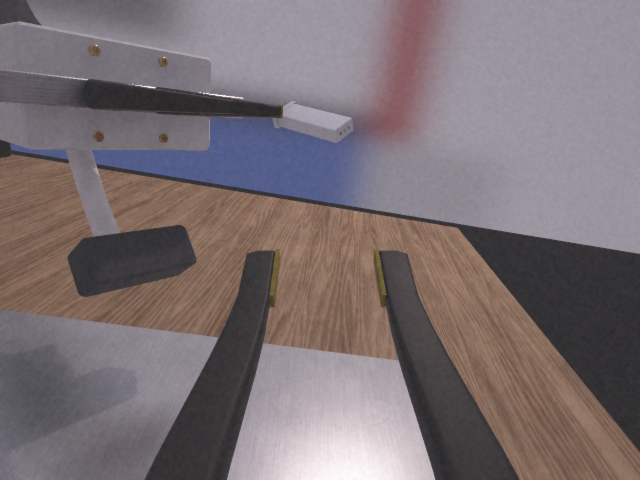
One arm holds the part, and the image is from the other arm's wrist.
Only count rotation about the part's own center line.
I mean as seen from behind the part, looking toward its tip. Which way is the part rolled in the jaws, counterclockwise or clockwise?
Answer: clockwise
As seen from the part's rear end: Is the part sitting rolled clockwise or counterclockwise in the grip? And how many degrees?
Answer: 29° clockwise
